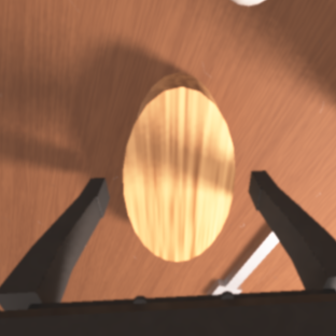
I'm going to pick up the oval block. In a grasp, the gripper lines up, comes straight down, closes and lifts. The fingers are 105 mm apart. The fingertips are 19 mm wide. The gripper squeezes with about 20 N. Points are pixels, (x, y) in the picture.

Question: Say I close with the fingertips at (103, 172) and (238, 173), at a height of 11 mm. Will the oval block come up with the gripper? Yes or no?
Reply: Yes
